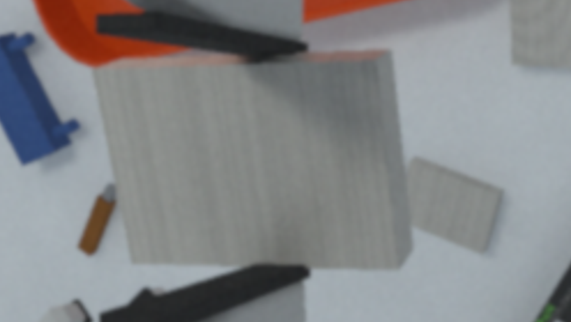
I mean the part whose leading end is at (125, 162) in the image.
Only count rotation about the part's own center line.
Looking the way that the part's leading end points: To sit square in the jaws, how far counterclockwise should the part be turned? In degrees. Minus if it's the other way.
-16

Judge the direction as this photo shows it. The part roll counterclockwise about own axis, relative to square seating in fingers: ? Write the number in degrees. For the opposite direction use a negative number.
16

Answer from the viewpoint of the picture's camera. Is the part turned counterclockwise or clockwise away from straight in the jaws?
counterclockwise

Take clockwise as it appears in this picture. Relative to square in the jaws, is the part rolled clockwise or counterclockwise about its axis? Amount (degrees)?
counterclockwise, 16°

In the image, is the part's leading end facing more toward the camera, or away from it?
away
